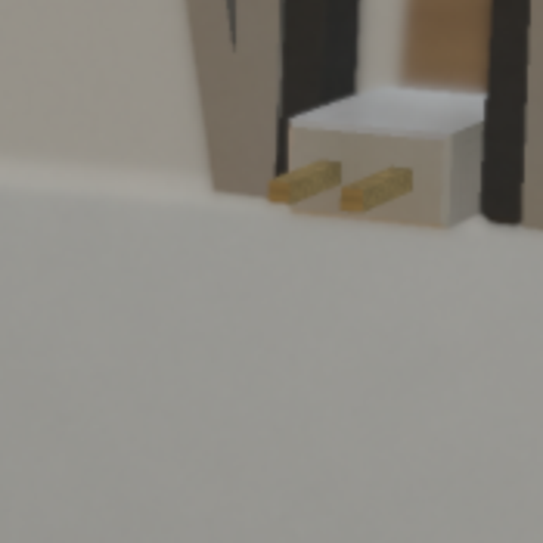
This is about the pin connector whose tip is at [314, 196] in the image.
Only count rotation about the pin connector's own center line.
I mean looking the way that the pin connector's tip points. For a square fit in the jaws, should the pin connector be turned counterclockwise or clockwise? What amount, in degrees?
1 degree counterclockwise
